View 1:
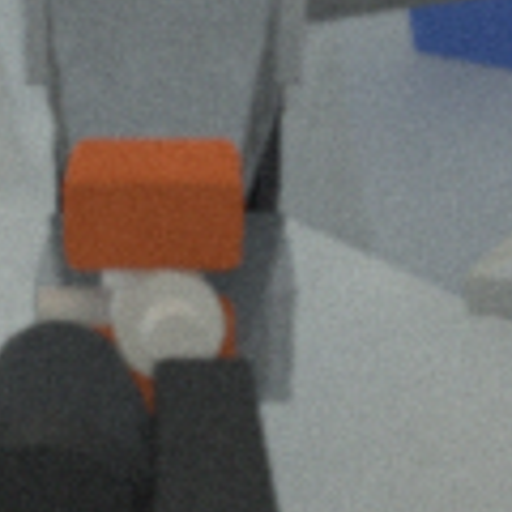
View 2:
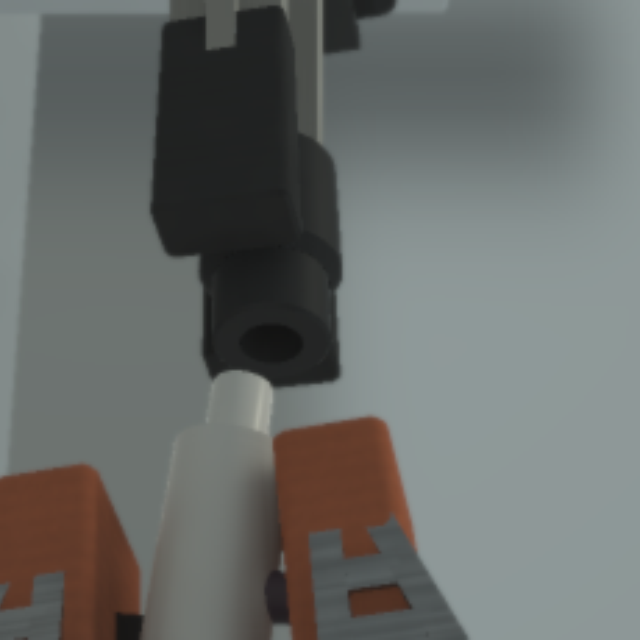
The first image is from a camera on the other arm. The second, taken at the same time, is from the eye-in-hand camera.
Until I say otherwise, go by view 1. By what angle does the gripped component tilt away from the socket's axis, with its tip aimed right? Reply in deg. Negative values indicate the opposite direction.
+3.8
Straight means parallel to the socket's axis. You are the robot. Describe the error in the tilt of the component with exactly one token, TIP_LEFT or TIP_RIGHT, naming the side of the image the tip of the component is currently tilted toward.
TIP_RIGHT
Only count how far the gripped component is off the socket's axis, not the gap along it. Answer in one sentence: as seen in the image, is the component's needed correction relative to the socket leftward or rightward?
Its needed correction is leftward.
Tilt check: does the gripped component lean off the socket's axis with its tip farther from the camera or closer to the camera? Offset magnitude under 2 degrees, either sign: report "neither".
Closer
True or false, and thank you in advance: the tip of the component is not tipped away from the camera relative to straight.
True
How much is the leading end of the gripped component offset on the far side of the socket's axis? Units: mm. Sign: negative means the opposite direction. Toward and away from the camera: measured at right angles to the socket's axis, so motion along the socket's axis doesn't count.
+0.4
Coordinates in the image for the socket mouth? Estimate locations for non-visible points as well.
(60, 386)
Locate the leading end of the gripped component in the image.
(176, 341)
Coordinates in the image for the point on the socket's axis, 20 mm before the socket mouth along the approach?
(70, 304)
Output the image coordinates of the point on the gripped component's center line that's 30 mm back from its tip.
(150, 282)
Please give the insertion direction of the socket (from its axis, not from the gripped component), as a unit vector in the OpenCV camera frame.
[0.02, 0.36, -0.93]
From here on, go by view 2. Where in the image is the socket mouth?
(271, 343)
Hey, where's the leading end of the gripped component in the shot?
(243, 386)
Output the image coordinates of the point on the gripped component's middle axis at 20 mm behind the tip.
(210, 610)
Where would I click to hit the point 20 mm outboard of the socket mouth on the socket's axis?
(274, 530)
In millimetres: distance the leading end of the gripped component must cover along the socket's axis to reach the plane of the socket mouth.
11.8 mm
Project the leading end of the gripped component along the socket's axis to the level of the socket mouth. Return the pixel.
(243, 281)
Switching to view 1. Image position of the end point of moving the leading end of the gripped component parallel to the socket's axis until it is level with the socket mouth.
(180, 393)
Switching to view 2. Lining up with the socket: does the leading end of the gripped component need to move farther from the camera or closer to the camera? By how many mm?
Farther, 9.5 mm
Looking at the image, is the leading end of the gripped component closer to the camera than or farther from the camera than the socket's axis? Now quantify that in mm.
Closer, 9.5 mm
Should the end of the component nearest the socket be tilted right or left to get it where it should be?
left
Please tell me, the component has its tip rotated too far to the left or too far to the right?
Too far to the right.
